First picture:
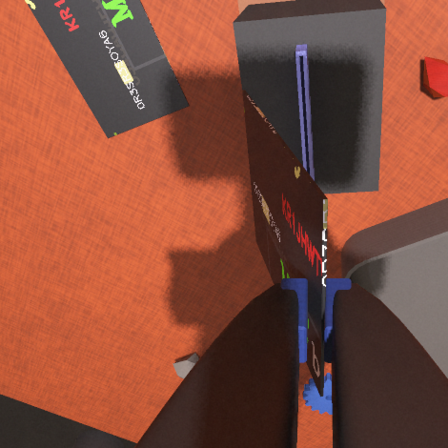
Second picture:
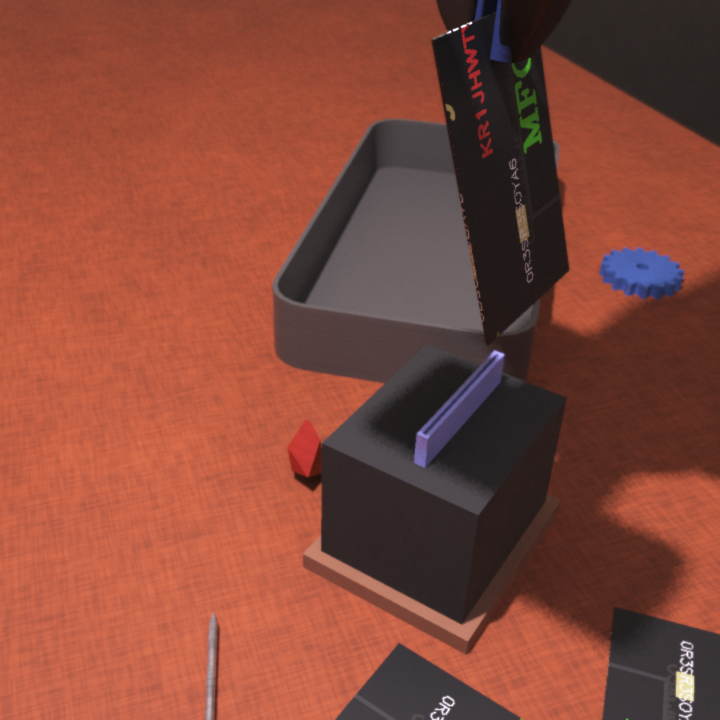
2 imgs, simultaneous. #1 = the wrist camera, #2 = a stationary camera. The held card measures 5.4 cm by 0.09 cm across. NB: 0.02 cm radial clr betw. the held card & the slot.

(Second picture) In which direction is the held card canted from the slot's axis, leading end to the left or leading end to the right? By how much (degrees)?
right, 16 degrees

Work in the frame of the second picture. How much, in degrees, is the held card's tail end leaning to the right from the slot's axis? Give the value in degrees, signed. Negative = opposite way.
-16

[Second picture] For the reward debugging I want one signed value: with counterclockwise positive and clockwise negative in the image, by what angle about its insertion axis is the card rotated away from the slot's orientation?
-3°

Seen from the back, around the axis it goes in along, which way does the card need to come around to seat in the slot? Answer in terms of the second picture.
Counterclockwise

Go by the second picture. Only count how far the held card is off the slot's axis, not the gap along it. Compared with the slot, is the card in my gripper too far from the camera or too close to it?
It's too close to the camera.

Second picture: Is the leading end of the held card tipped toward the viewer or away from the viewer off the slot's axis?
toward

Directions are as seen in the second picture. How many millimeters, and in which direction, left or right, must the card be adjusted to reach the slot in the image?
17.6 mm, left

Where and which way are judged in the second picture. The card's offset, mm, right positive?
17.6 mm

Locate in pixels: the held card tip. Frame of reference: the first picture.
(251, 173)

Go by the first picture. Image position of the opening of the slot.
(305, 130)

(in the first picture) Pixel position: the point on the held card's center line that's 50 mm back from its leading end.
(284, 239)

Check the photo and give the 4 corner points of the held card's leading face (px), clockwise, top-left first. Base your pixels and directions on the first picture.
(242, 94), (245, 94), (257, 237), (255, 238)

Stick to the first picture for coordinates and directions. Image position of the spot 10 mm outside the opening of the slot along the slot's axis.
(305, 138)

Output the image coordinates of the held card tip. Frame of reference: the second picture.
(530, 305)

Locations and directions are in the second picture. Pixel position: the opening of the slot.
(463, 391)

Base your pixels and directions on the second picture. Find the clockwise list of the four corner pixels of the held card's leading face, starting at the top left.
(488, 343), (565, 272), (567, 272), (491, 343)

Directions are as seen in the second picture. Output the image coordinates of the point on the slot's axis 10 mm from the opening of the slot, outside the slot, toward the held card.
(466, 368)

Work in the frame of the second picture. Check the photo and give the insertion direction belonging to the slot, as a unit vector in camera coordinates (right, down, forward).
[-0.03, 0.81, 0.58]

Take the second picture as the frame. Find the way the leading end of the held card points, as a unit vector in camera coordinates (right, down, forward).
[0.22, 0.88, 0.43]

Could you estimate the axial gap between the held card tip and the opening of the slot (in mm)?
41.5 mm

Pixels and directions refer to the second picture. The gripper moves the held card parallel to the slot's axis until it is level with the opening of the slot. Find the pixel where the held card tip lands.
(513, 410)

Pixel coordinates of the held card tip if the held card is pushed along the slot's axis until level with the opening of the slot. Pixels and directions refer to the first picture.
(261, 134)
